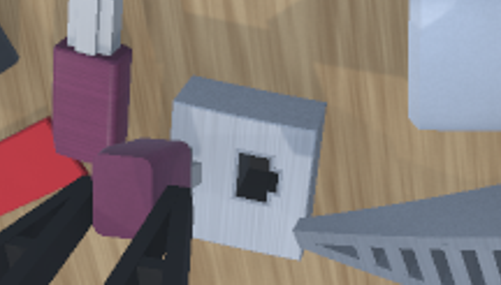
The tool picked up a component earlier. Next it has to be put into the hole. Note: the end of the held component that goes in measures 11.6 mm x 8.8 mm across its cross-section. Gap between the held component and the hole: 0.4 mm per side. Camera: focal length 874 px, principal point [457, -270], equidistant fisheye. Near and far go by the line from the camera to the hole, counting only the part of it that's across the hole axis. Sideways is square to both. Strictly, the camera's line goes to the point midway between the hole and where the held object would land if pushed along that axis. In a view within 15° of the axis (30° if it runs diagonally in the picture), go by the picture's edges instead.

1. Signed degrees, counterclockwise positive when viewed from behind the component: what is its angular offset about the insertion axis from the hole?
+9
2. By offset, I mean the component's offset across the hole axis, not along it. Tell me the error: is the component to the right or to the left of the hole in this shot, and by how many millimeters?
To the left, 15.6 millimeters
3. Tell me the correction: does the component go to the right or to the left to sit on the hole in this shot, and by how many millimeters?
To the right, 15.6 millimeters
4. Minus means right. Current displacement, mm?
15.6 mm
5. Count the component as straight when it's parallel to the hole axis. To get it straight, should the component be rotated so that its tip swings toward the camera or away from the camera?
Toward the camera
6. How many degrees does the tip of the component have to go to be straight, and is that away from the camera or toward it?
21°, toward the camera
